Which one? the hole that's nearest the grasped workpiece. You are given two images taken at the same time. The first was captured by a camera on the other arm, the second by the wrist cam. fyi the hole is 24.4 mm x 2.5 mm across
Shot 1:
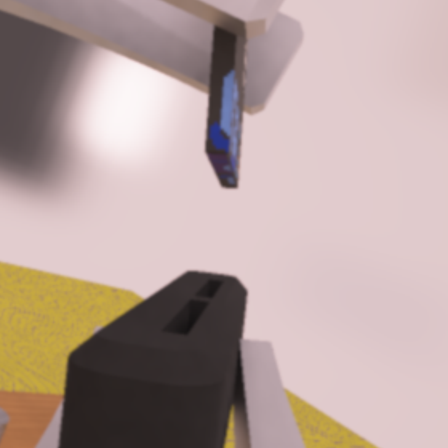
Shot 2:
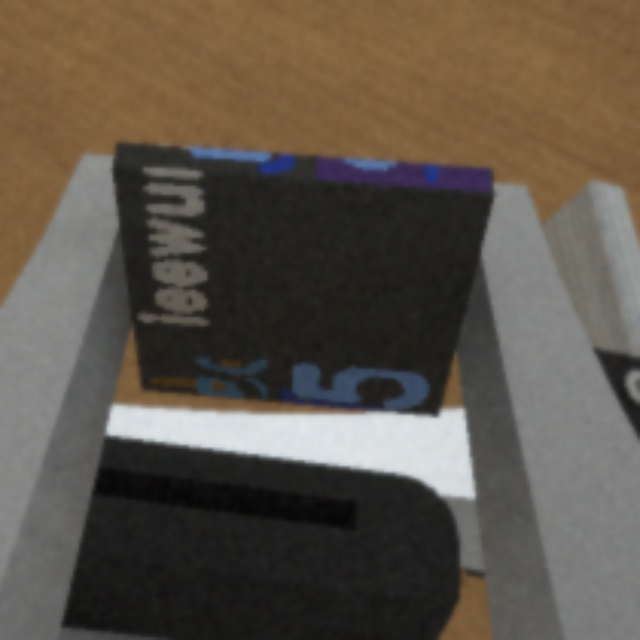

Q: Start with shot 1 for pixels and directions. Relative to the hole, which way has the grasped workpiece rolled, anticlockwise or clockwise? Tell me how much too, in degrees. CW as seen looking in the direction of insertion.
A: 0°

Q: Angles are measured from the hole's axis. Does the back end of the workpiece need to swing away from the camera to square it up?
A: No

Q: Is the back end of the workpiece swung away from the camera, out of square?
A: Yes

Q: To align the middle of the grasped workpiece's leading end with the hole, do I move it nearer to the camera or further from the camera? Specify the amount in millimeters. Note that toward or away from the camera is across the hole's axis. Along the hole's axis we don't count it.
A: Further, 4.5 mm

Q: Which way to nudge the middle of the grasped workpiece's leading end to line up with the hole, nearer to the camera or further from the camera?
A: Further

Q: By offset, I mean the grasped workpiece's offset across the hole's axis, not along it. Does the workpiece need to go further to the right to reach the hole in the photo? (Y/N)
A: N

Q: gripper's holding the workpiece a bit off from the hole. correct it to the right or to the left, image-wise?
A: to the left

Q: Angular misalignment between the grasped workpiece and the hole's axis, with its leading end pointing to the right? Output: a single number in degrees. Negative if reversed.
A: +2
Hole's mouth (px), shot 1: [189, 314]
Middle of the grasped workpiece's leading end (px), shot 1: [224, 174]
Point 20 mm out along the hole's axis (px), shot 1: [208, 136]
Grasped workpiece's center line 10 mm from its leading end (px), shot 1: [230, 81]
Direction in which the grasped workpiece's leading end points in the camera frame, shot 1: [-0.08, 0.99, -0.09]
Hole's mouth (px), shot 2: [219, 497]
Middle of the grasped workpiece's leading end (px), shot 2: [289, 392]
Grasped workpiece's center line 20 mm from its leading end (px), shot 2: [296, 265]
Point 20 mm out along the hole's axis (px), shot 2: [238, 388]
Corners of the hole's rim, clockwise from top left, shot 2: [85, 464], [357, 501], [356, 530], [80, 493]
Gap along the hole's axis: 15.7 mm
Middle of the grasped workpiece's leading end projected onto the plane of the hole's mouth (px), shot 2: [269, 475]
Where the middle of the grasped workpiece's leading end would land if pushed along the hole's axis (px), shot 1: [207, 323]

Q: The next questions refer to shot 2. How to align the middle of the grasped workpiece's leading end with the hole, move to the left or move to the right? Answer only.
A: Left

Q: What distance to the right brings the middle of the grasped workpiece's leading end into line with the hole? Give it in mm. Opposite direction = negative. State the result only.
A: -4.0

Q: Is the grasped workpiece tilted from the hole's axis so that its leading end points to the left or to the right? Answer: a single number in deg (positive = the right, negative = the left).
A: +5

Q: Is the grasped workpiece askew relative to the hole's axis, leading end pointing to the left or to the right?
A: Right
